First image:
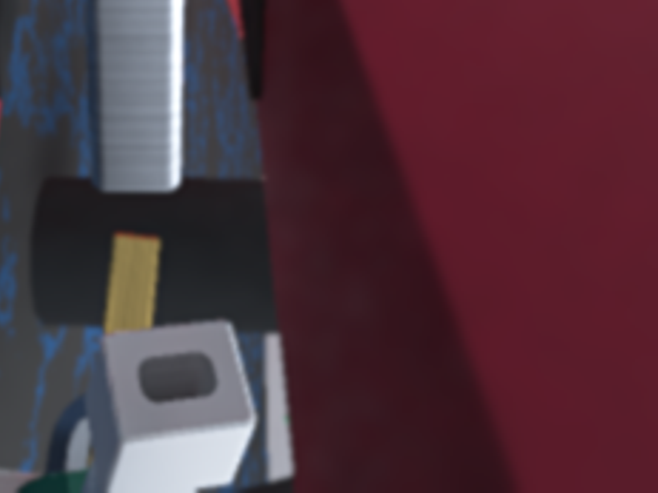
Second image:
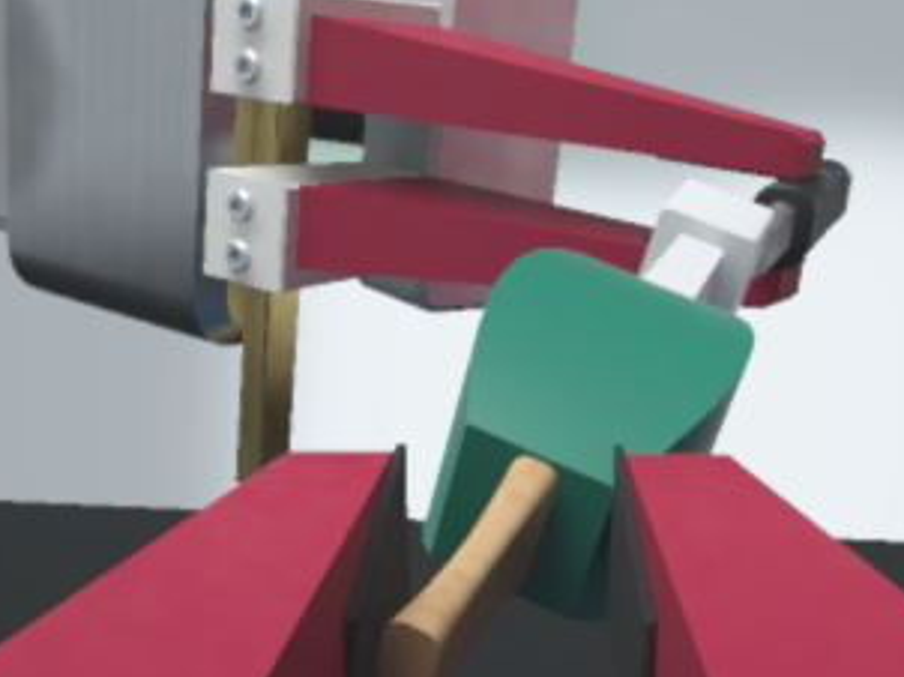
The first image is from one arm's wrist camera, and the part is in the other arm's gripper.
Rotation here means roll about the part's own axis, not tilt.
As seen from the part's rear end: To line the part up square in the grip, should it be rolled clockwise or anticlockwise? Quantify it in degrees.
Anticlockwise, 15 degrees

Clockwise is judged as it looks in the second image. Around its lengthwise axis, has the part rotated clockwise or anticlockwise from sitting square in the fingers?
Clockwise
